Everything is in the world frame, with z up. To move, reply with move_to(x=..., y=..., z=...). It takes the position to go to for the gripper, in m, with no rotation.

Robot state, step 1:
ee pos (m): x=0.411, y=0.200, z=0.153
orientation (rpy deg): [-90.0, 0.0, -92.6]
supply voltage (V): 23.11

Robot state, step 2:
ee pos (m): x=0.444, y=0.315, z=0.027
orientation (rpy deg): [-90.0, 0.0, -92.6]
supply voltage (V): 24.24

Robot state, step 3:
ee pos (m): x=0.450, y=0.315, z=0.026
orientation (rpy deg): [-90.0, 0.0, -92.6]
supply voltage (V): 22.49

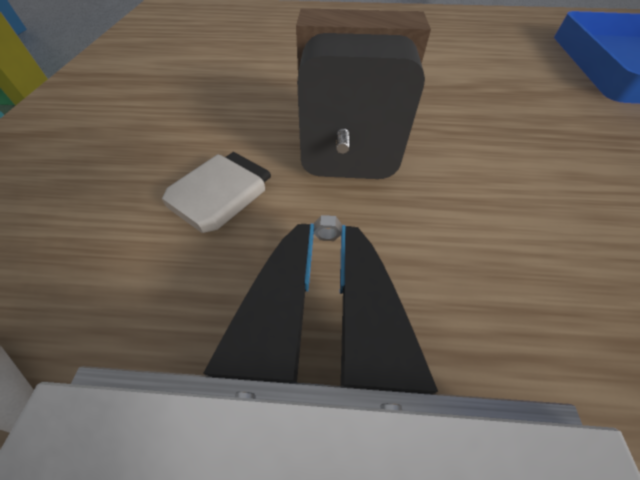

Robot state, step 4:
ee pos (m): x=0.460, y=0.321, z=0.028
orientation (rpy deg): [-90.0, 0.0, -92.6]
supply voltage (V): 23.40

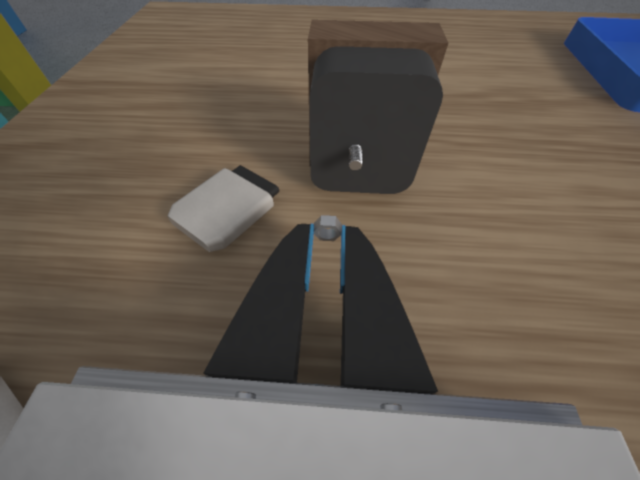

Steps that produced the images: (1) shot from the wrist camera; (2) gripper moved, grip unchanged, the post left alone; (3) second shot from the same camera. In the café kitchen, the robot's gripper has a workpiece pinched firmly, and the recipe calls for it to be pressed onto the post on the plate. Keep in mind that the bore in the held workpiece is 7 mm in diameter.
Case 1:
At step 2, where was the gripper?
x=0.444, y=0.315, z=0.027

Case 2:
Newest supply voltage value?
23.40 V
